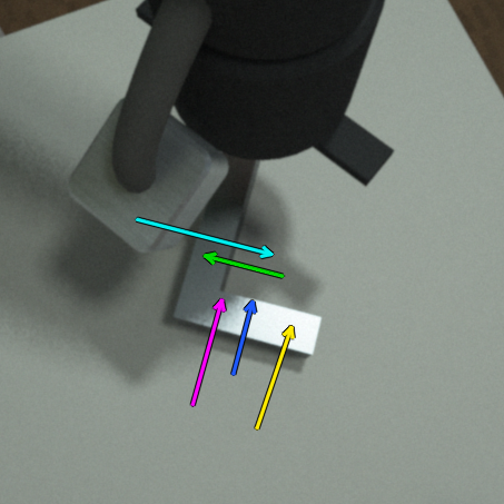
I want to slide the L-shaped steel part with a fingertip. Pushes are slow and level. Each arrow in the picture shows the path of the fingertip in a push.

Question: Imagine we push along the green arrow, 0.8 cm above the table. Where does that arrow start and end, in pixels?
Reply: From (282, 276) to (205, 256)

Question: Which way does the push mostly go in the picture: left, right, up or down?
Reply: left

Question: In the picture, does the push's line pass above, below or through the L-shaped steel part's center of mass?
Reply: Through it

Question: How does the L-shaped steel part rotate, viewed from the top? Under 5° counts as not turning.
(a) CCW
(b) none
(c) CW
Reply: b
